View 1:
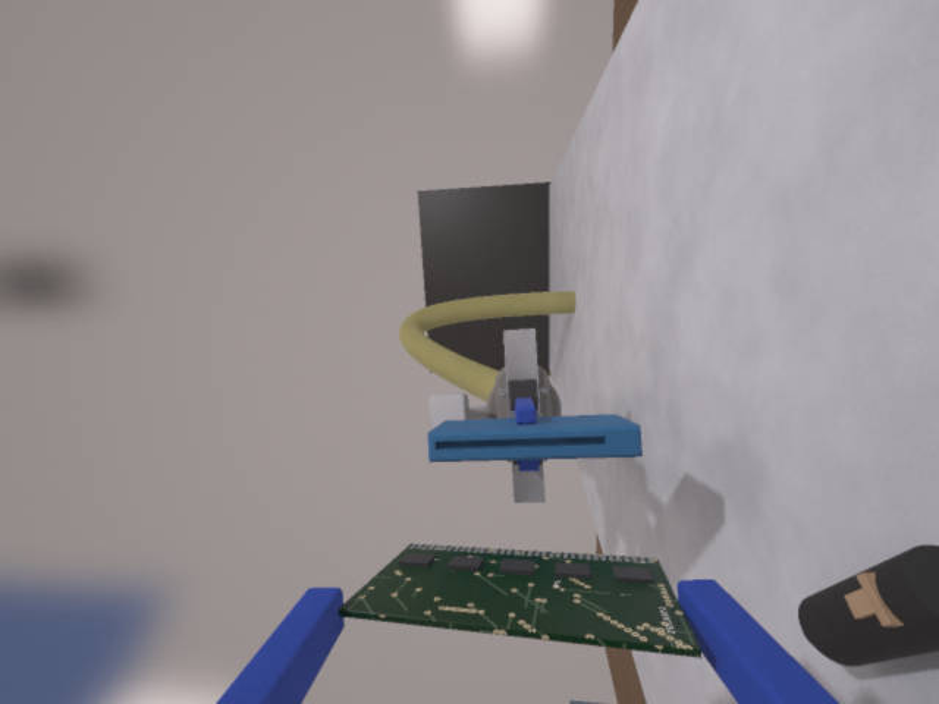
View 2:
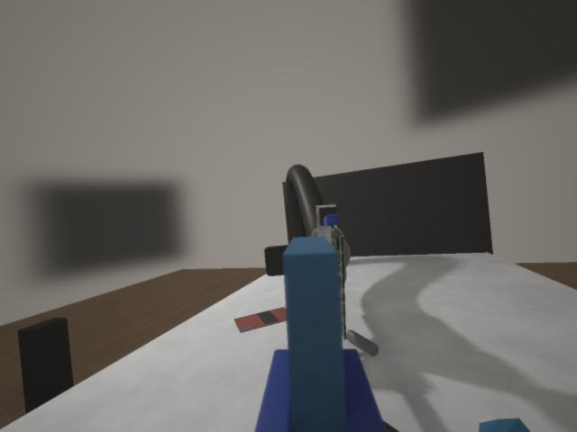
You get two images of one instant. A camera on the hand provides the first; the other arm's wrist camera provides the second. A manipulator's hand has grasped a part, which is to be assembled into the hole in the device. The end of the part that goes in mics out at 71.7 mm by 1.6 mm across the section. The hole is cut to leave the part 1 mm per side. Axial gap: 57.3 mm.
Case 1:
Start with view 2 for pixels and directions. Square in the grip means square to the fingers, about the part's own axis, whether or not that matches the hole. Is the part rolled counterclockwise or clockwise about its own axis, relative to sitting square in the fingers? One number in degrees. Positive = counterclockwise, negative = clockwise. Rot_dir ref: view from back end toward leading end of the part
-0.5

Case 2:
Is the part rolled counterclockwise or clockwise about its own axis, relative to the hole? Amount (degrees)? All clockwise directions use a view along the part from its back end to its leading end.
0.0 degrees

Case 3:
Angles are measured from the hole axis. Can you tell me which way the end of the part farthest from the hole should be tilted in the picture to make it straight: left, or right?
Right

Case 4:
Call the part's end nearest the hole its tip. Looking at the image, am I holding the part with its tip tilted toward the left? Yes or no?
No

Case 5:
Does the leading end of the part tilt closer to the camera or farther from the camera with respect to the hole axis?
Farther

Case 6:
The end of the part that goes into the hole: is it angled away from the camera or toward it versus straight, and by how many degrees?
Away from the camera, 8.4°
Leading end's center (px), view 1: x=524, y=552
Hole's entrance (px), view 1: x=518, y=443
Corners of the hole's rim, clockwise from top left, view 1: x=435, y=441, x=605, y=436, x=606, y=445, x=435, y=450
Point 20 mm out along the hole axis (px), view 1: x=518, y=452
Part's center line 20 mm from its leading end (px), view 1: x=514, y=583
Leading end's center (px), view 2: x=343, y=289
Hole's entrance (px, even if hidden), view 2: x=312, y=330
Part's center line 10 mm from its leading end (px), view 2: x=340, y=283
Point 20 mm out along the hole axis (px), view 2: x=311, y=312
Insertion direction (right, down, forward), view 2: [-0.08, 0.01, -1.00]
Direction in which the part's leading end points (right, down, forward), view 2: [-0.01, 0.14, -0.99]
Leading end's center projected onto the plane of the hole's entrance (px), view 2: x=363, y=331
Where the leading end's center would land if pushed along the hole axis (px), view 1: x=522, y=493

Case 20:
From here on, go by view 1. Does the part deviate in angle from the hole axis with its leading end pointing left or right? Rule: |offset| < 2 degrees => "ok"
Right

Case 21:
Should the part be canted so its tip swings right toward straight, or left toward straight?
Left
